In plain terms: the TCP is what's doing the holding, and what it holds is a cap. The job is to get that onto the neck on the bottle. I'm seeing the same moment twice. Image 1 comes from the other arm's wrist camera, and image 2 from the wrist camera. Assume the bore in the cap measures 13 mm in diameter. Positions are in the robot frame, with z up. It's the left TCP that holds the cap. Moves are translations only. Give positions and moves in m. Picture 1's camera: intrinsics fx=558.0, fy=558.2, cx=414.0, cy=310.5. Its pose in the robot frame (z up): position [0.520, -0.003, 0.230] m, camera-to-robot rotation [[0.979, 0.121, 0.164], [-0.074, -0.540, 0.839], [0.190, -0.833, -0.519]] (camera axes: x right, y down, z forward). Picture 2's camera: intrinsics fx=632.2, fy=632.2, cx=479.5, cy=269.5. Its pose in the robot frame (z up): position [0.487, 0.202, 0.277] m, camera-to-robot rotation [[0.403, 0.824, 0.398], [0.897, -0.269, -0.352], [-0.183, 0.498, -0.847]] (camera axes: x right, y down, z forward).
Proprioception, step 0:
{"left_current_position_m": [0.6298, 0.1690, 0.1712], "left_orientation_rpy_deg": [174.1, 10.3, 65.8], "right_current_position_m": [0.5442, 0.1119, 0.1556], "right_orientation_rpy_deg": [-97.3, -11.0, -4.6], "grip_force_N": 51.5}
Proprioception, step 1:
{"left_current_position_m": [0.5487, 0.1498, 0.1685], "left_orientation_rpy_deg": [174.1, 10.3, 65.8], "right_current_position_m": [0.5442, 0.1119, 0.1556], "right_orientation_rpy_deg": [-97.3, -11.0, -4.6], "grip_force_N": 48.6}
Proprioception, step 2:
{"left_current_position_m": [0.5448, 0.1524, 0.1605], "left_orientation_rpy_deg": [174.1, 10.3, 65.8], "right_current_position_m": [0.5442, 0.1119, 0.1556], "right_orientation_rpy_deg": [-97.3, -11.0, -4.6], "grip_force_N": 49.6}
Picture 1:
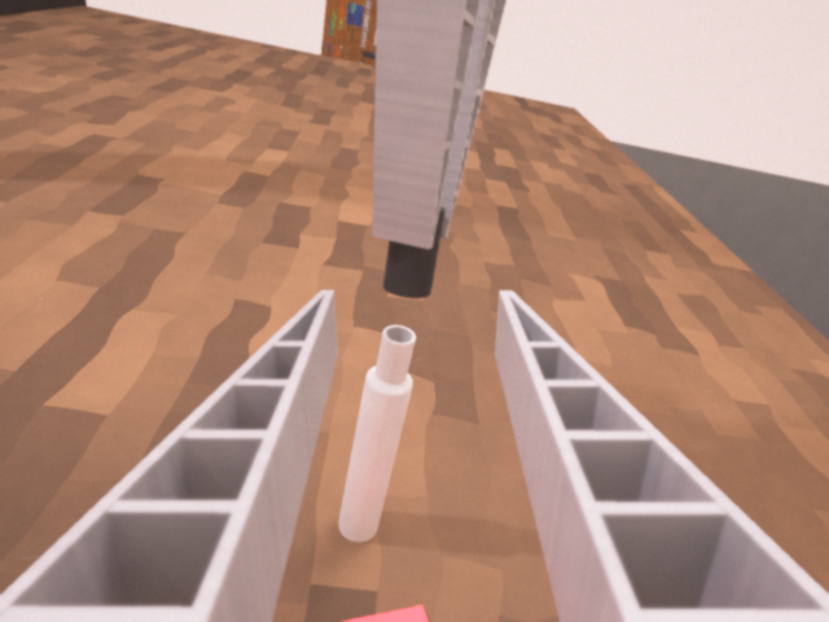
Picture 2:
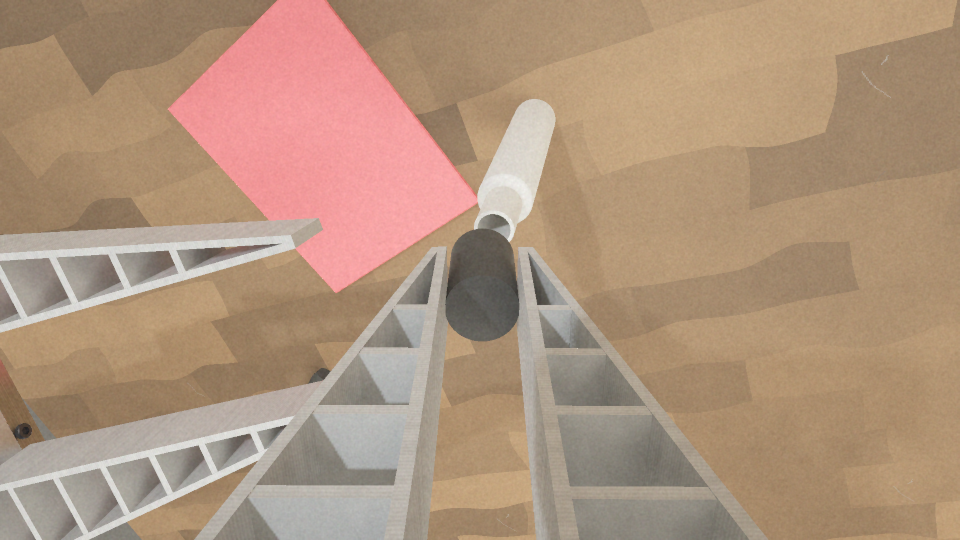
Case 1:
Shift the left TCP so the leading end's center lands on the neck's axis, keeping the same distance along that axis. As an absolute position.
[0.5455, 0.1522, 0.1605]
